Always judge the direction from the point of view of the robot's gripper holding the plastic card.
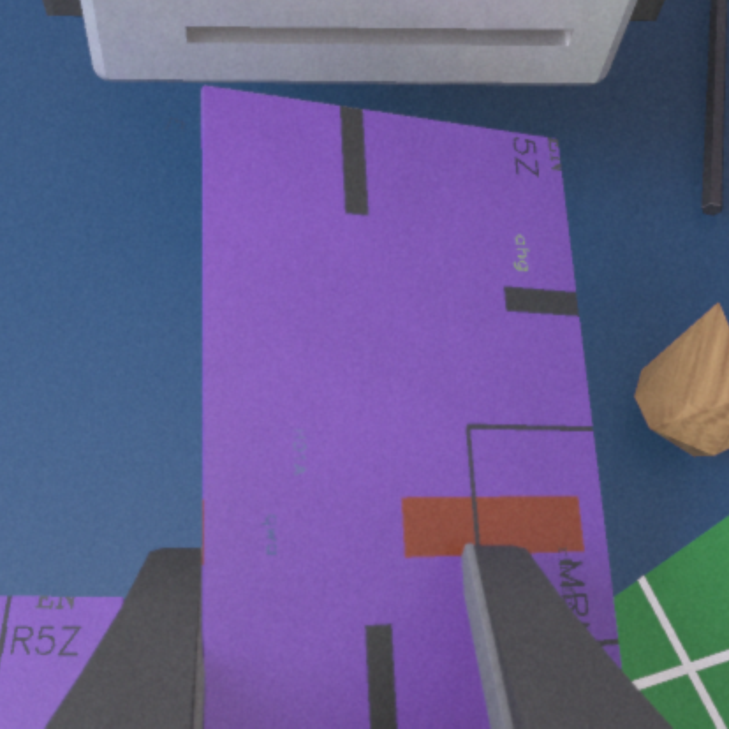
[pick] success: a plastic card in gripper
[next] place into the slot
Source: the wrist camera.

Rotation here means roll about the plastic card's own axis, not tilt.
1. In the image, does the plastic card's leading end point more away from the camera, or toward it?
Away
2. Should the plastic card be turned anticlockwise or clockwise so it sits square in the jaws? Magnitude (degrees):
Anticlockwise, 18 deg
